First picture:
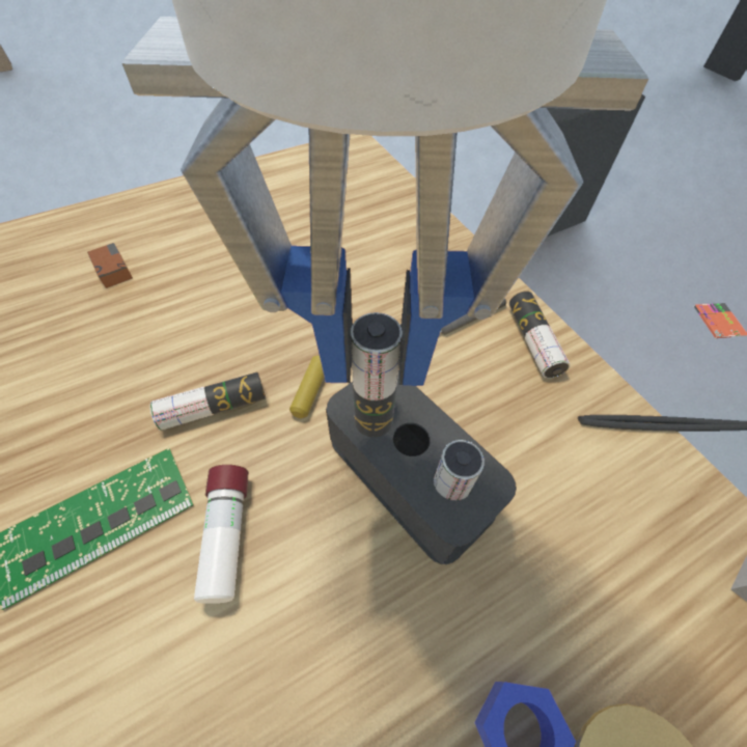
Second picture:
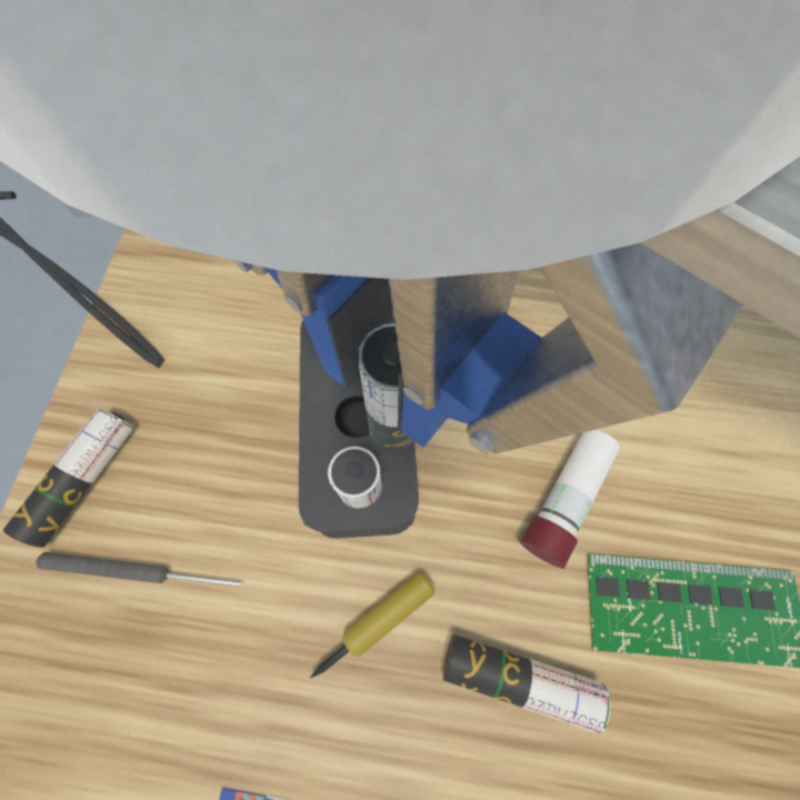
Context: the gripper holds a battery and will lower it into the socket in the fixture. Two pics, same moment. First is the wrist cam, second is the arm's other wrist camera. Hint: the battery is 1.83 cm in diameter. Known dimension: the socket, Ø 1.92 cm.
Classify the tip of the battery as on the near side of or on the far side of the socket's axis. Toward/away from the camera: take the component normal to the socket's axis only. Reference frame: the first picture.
Near side
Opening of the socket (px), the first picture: [411, 439]
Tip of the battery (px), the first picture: [373, 420]
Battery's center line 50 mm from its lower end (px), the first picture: [375, 356]
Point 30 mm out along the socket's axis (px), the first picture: [417, 409]
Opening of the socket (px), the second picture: [356, 416]
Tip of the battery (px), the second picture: [393, 428]
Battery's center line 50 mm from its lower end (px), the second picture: [394, 378]
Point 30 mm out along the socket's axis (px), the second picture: [350, 391]
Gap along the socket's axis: 20.7 mm
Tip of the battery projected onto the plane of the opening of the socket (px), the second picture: [393, 442]
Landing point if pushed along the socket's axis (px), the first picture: [372, 439]
